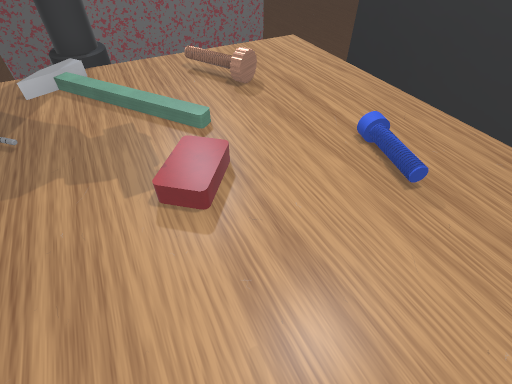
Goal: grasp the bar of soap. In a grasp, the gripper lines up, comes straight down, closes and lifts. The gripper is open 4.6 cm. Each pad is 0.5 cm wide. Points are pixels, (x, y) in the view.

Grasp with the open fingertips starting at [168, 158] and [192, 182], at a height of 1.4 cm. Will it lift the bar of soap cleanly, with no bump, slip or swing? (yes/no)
no
